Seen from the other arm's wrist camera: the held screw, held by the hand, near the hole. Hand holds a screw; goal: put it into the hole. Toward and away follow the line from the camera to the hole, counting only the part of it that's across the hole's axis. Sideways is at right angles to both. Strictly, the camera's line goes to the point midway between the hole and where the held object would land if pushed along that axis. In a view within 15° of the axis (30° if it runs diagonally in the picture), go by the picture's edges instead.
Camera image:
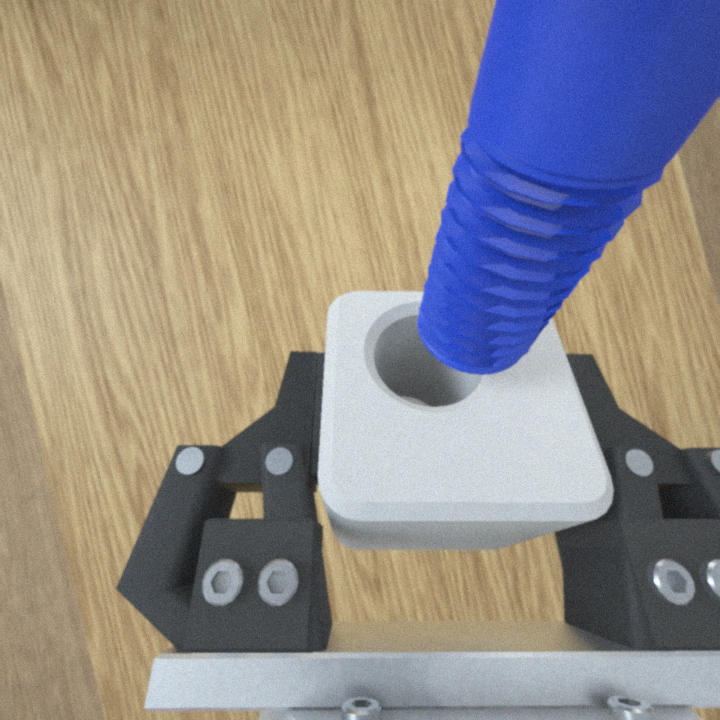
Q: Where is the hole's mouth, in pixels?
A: (430, 351)
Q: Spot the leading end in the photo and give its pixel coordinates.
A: (471, 329)
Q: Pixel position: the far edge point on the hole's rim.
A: (446, 312)
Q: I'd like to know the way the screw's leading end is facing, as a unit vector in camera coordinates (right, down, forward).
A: [-0.02, 0.52, 0.85]
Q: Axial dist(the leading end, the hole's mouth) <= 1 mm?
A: no
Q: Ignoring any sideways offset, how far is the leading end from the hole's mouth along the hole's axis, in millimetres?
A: 6.7 mm
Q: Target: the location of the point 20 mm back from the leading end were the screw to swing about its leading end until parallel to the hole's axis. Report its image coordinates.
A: (513, 235)
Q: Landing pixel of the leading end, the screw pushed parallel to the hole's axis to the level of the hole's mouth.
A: (461, 350)
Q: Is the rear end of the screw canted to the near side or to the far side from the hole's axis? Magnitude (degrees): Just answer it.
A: 1.1 degrees to the near side
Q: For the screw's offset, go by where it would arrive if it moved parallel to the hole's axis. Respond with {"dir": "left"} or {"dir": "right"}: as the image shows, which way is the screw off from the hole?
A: {"dir": "right"}
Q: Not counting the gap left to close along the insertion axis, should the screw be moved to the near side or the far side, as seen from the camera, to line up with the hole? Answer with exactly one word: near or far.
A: near
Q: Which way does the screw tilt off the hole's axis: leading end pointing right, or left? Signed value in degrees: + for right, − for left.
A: -0.6
